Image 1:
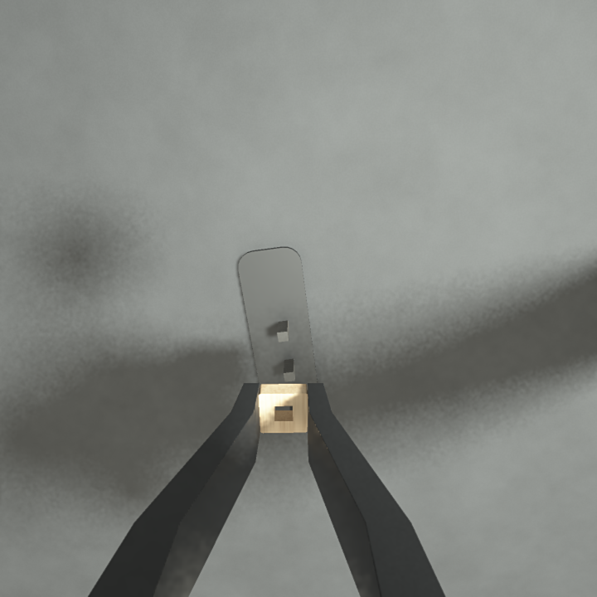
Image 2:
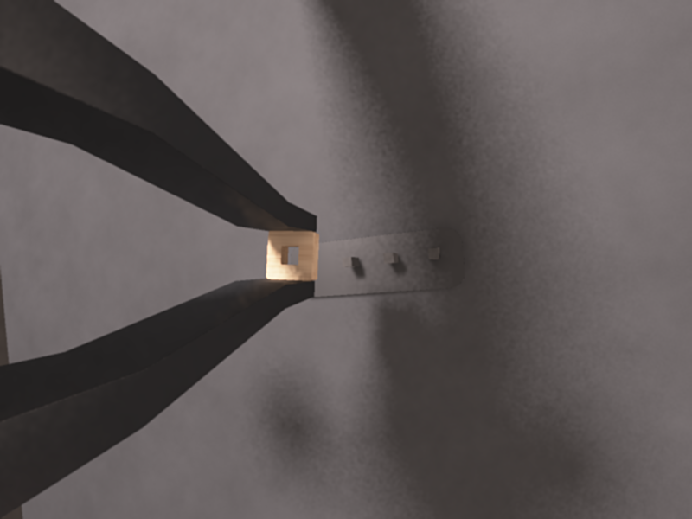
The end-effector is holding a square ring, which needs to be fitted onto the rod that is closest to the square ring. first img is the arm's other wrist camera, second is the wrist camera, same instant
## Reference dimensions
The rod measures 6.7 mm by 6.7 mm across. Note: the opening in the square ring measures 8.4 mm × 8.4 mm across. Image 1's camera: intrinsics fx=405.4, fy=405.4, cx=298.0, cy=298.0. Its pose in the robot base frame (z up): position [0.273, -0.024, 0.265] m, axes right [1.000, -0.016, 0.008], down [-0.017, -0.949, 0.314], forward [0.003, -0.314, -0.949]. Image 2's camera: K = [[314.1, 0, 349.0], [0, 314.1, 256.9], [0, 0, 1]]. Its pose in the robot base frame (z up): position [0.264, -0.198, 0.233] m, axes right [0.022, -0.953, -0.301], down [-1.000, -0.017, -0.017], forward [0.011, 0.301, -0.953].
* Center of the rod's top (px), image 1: [282, 336]
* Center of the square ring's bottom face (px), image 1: [283, 403]
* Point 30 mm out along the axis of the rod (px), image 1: [281, 357]
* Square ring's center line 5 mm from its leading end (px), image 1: [283, 409]
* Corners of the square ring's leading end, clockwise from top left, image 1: [259, 383], [307, 383], [306, 421], [261, 421]
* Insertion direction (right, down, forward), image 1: [-0.01, -0.31, 0.95]
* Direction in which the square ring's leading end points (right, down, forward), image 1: [-0.02, -0.39, 0.92]
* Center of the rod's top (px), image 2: [346, 262]
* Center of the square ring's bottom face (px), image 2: [296, 255]
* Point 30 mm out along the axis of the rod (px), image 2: [331, 261]
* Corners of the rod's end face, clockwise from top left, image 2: [341, 257], [351, 256], [351, 266], [342, 267]
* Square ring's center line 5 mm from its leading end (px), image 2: [292, 255]
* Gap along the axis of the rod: 7.67 cm
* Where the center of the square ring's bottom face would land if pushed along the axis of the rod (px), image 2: [347, 258]
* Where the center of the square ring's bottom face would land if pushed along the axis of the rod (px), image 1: [286, 336]

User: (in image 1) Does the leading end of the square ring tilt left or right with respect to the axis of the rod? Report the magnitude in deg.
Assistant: Left, 1.1 degrees

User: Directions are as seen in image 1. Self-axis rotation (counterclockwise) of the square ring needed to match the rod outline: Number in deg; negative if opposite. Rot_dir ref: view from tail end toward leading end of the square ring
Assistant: 7.5

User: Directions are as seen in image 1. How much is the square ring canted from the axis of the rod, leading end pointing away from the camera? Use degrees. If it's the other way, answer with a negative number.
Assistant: -4.4
